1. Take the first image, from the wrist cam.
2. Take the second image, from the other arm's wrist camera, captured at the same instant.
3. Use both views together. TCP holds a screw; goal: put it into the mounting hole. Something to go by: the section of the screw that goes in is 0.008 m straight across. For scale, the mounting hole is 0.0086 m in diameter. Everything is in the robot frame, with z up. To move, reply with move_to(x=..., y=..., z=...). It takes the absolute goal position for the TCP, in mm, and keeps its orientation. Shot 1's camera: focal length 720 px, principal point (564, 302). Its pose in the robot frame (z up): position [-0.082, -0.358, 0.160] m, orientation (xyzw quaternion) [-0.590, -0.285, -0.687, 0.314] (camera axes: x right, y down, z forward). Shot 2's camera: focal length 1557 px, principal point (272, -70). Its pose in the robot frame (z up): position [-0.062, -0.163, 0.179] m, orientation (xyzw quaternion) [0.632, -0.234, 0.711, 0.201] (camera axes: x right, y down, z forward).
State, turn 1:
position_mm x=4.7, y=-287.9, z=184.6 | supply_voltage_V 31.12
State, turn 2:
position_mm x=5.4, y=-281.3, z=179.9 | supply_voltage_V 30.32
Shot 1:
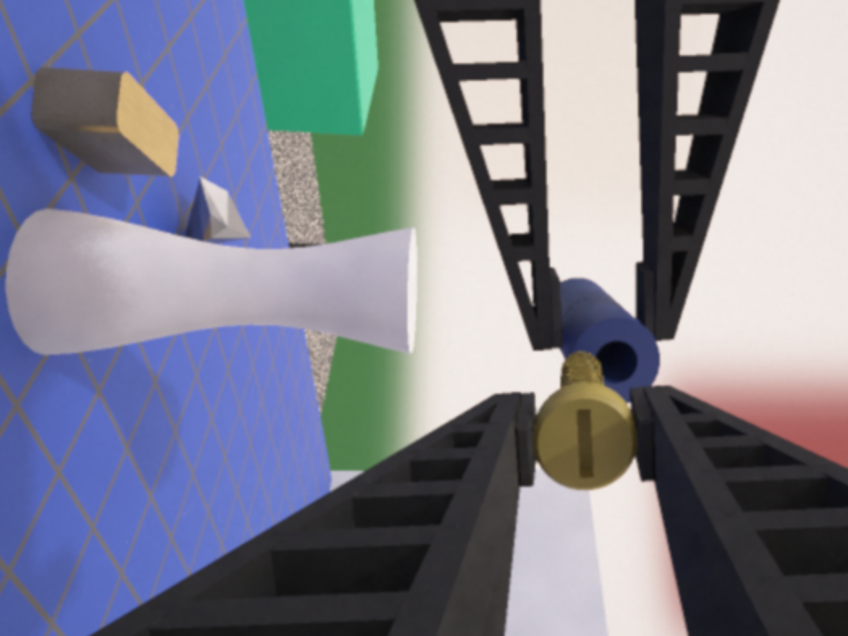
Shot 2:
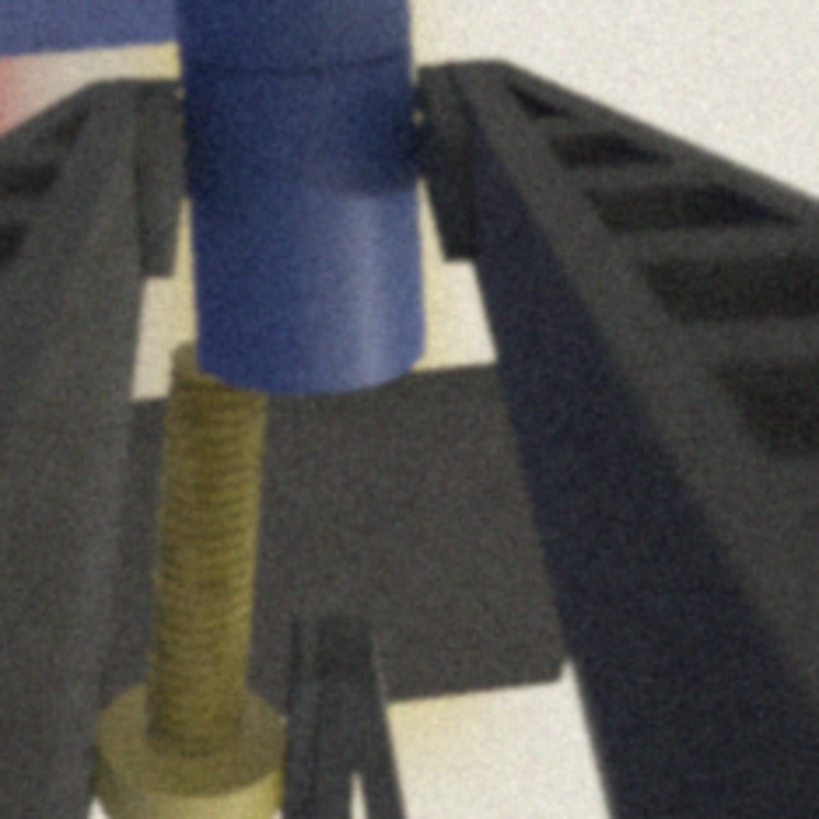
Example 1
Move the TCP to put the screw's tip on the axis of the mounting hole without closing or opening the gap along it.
move_to(x=4.0, y=-280.6, z=186.9)
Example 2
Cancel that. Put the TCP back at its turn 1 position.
move_to(x=4.7, y=-287.9, z=184.6)
